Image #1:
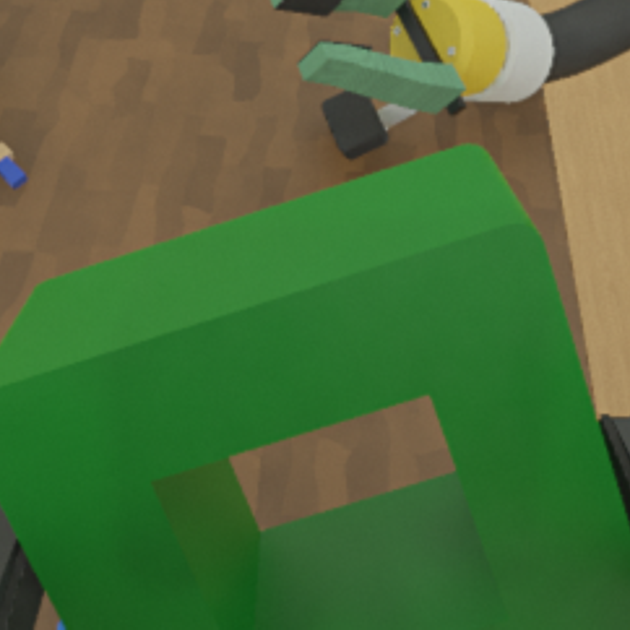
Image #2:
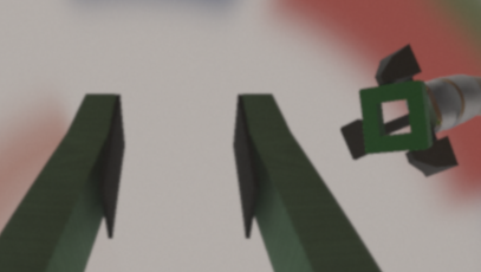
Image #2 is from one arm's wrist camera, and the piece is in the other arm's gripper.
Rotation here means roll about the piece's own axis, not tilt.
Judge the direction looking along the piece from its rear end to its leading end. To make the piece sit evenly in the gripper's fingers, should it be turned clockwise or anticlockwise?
clockwise

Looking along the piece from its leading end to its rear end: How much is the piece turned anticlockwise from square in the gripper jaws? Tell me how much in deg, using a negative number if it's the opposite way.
-16.0

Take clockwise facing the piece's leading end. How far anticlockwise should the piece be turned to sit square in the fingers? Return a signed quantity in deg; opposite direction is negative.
16.0

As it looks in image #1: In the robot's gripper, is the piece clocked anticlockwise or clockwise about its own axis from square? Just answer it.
anticlockwise
